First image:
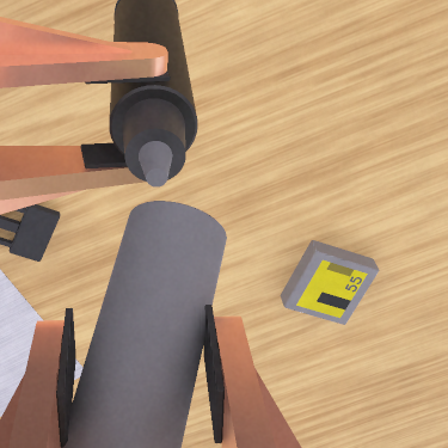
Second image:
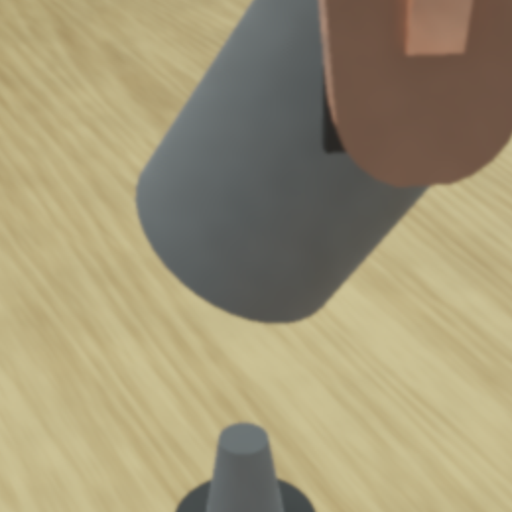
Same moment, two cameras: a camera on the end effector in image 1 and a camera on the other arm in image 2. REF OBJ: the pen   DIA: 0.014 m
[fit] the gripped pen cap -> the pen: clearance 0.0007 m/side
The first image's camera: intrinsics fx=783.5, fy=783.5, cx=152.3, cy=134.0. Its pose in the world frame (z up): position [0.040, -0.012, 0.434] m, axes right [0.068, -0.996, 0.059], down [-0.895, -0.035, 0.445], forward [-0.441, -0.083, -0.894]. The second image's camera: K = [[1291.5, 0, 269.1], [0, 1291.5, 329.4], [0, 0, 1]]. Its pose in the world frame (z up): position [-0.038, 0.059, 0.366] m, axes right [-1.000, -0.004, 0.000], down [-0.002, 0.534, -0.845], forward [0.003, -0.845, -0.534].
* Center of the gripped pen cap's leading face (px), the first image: (177, 226)
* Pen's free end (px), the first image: (156, 177)
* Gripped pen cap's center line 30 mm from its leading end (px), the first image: (134, 395)
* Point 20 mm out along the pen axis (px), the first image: (160, 234)
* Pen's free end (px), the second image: (243, 438)
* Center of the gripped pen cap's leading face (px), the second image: (237, 233)
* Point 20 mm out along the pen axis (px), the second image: (239, 227)
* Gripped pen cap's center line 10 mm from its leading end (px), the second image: (302, 148)
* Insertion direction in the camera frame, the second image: [0.00, 0.83, 0.56]
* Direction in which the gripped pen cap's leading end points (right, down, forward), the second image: [-0.49, 0.57, 0.67]
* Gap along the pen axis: 17.7 mm
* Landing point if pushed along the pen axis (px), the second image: (240, 415)
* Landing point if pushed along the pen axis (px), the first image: (172, 177)
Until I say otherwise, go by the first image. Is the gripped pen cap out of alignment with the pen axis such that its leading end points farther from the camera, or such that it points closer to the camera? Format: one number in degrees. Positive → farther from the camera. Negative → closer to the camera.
-28
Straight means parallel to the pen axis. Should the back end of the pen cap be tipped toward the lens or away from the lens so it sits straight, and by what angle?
Toward the lens, 28°
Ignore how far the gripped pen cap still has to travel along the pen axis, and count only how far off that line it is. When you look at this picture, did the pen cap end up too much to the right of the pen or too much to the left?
right
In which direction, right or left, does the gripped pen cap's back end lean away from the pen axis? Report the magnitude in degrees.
Left, 18°
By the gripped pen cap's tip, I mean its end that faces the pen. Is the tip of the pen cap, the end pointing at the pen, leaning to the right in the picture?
Yes
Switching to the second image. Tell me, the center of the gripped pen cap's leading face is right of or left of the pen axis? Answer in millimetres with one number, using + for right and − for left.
-0.2
